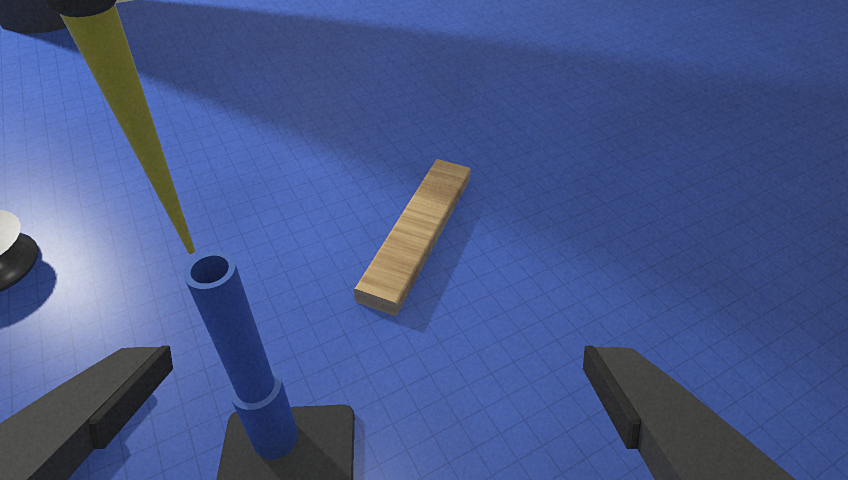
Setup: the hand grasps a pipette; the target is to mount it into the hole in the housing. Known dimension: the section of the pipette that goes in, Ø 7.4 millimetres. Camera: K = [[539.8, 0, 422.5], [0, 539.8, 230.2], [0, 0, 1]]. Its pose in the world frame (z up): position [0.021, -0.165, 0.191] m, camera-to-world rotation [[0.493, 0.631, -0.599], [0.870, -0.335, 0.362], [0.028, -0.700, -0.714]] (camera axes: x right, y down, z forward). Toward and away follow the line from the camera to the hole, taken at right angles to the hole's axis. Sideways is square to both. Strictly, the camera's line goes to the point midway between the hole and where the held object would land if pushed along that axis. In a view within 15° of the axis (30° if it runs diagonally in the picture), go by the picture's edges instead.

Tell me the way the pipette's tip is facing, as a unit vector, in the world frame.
[0.00, 0.01, -1.00]
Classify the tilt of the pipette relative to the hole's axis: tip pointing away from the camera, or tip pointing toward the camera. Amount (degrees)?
0°
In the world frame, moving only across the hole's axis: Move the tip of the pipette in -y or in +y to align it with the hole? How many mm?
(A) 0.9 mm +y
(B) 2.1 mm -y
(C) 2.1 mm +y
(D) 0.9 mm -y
C
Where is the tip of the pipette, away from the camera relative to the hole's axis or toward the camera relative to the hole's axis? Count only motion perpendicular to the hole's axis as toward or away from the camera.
Toward
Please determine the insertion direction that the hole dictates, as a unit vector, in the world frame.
[0.00, 0.00, -1.00]
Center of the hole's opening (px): [209, 269]
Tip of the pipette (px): [191, 251]
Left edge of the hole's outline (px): [190, 276]
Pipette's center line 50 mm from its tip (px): [95, 26]
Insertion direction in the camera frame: [-0.03, 0.70, 0.71]
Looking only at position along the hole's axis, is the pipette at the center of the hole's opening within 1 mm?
No
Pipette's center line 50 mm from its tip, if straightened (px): [98, 25]
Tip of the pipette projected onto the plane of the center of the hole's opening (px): [202, 278]
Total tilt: 0°
